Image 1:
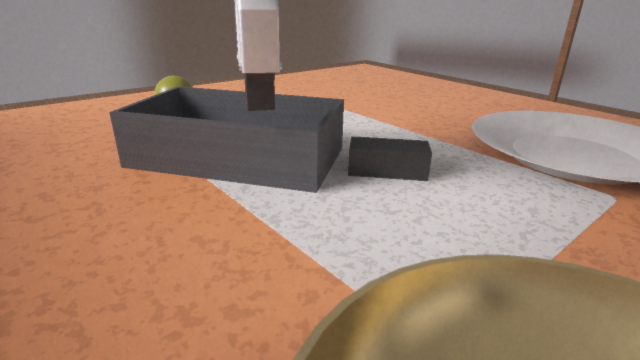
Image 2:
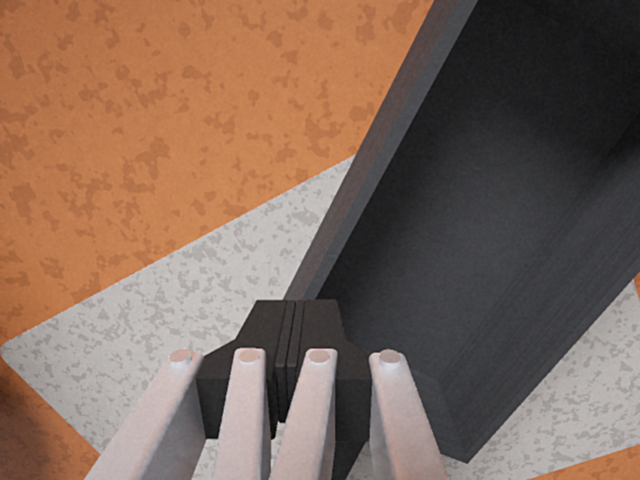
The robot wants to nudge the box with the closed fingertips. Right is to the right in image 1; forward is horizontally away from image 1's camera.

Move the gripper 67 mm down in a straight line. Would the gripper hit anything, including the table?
Yes
